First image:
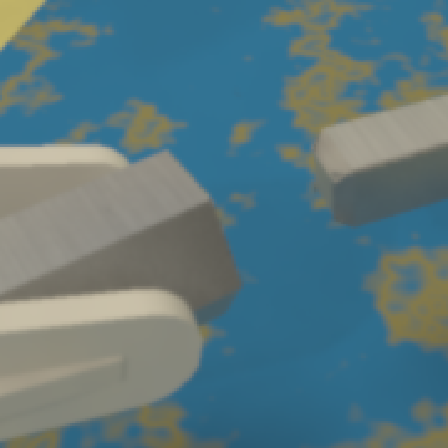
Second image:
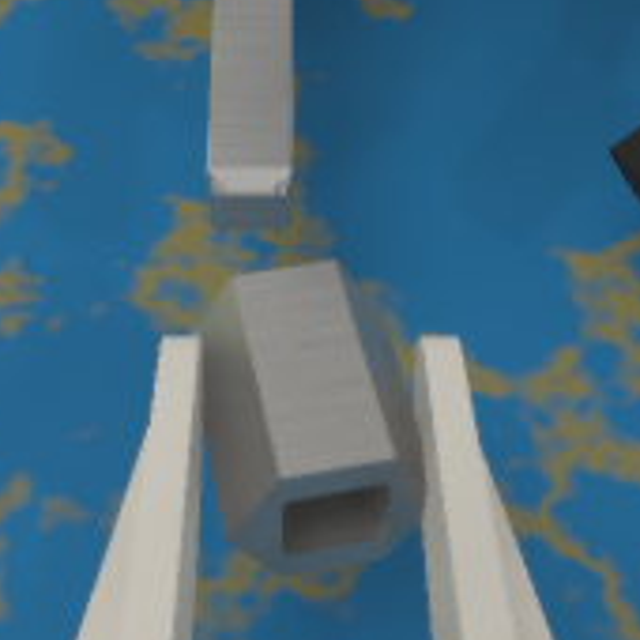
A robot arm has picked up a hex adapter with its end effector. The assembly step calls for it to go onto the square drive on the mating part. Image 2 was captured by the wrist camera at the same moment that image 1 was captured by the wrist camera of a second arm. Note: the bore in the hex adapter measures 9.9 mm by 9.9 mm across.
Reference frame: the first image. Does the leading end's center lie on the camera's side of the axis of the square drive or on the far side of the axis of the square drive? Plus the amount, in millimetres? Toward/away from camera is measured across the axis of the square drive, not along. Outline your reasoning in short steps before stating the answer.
The first image: leading end at (198, 232), square drive at (323, 182)
The second image: leading end at (282, 323), square drive at (250, 212)
Let g be the gap along the axis, d the offset away from the first image's camera, and s the offset downward in the first image
s ≈ 1.4 mm
In the first image it looks 15.2 mm out along the axis: 0.96 g + 0.29 d = 15.2
In the second image it looks 3.5 mm across the axis (right is positive): -0.71 d + 0.71 s = 3.5
Solving: g = 16.9 mm, d = -3.5 mm
So: 3.5 mm to the camera's side

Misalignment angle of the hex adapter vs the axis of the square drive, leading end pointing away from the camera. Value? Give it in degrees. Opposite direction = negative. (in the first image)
8

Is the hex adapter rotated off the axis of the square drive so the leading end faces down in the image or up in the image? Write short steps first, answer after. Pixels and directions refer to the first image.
Leading end at (198, 232)
10 mm back along its center line: (118, 269)
If it were straight, that would be at (112, 257)
The difference has a component of 12.7 px down in the image
At about 9.09 px/mm, that's 12.7 / 9.09 = 1.4 mm
Its tail end leans asin(1.4 / 10) = 8° that way, so its leading end points up in the image
So: up
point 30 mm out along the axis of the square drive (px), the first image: (80, 253)
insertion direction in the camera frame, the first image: [0.92, -0.26, 0.28]
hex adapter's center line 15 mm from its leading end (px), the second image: (314, 443)
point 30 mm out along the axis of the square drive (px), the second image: (246, 437)
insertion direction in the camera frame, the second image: [0.00, -0.81, 0.59]
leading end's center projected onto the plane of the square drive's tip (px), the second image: (282, 203)
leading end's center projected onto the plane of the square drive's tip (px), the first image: (334, 191)
